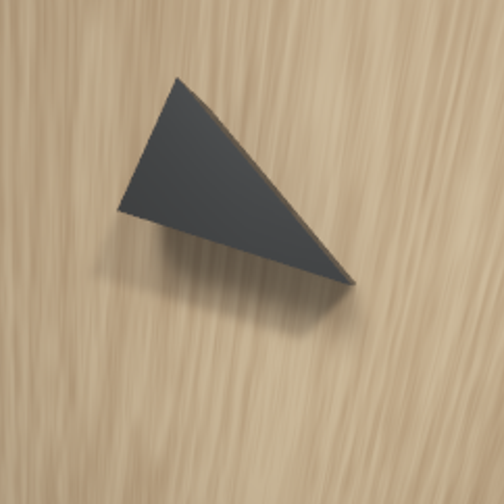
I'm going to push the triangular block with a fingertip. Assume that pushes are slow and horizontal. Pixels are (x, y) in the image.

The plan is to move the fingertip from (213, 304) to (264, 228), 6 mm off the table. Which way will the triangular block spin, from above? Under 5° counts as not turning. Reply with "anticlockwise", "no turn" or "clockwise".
anticlockwise
